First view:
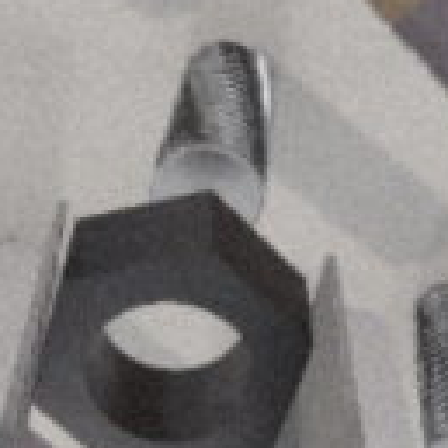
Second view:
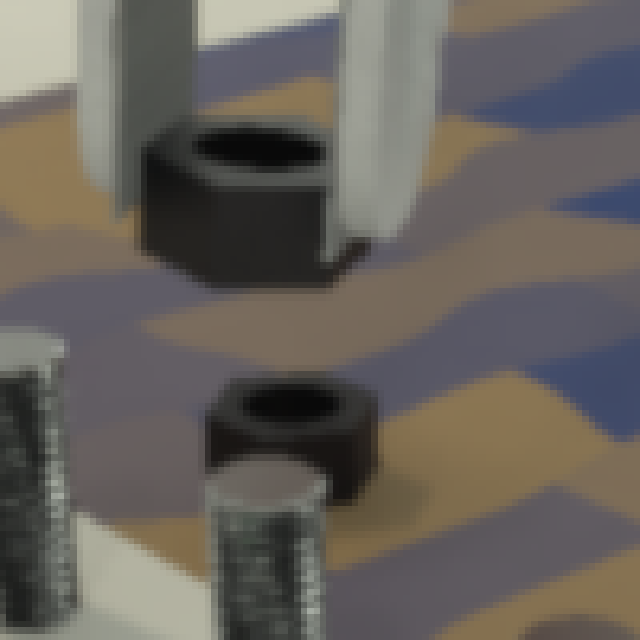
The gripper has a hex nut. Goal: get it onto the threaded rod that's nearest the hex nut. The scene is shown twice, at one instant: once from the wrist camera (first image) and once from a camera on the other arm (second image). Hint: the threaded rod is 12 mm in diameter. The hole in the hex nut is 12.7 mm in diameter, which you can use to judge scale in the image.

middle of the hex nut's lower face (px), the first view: [173, 304]
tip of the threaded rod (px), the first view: [205, 199]
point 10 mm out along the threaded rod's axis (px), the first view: [195, 248]
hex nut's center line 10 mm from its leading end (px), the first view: [169, 374]
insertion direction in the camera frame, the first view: [0.13, -0.44, 0.89]
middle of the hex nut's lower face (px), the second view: [254, 253]
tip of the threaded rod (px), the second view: [265, 481]
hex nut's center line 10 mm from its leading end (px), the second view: [260, 150]
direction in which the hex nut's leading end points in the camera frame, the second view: [-0.08, 0.86, 0.50]
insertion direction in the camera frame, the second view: [0.01, 0.86, 0.51]
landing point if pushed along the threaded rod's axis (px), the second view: [262, 472]
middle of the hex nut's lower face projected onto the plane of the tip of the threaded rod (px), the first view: [201, 182]
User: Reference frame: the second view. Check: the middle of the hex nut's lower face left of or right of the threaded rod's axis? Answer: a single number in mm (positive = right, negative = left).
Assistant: 0
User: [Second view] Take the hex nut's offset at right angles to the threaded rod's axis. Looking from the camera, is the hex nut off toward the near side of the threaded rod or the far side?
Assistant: Far side
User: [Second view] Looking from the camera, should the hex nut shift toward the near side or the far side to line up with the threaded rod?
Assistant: Near side
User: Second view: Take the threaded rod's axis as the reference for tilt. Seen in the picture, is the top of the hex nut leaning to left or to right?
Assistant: right
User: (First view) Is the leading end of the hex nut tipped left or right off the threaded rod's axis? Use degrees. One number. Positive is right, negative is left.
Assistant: -5
